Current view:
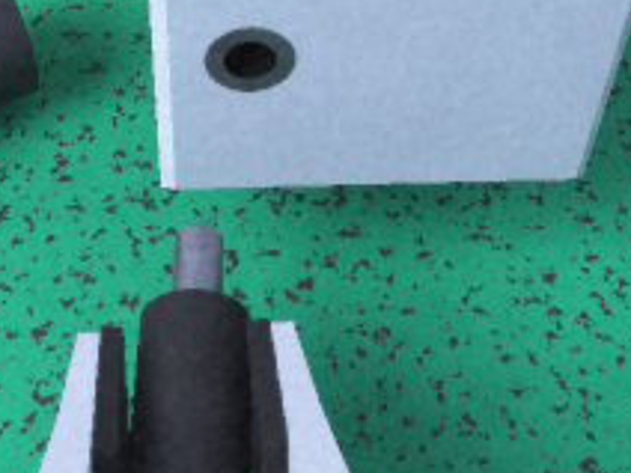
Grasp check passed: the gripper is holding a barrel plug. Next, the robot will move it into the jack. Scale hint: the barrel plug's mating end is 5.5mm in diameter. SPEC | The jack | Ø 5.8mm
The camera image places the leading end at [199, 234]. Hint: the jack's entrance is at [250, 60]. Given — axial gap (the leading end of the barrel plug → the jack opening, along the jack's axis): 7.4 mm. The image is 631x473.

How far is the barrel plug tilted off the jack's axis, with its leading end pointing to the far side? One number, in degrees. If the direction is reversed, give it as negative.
+1
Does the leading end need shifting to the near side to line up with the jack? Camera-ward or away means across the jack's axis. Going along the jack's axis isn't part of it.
yes
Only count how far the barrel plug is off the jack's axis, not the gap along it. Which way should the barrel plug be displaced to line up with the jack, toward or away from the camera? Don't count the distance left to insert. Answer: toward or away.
toward
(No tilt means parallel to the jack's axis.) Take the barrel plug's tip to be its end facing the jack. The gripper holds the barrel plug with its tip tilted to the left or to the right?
The tip is tilted to the right.
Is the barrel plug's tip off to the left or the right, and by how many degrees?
The right, 3°
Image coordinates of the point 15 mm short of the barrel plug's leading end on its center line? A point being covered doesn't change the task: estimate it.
[194, 355]
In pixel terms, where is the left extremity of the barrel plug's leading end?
[182, 234]
